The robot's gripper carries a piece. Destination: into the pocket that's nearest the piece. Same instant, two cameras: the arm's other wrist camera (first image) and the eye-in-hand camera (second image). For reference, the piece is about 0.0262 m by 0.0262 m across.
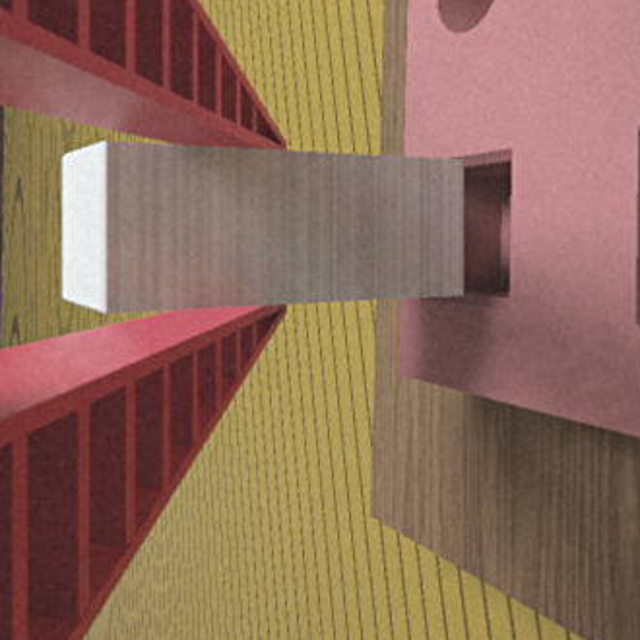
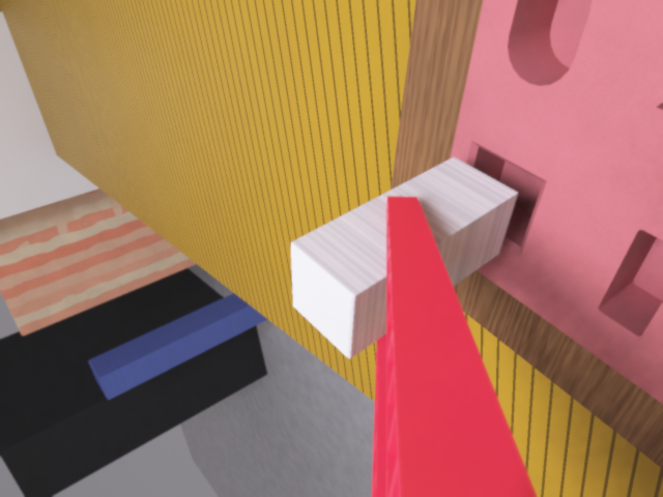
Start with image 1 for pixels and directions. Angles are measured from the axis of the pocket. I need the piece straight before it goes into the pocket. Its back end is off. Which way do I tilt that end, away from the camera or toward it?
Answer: Away from the camera.
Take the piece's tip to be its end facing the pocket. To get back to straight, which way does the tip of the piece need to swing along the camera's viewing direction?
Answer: Toward the camera
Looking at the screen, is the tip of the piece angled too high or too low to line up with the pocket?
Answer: Too high
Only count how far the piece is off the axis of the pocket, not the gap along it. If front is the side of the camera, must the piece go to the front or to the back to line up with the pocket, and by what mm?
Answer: To the front, 0.9 mm.
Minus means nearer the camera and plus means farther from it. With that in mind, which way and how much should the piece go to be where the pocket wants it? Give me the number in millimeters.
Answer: -0.9 mm
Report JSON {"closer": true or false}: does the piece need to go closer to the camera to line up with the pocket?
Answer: {"closer": true}
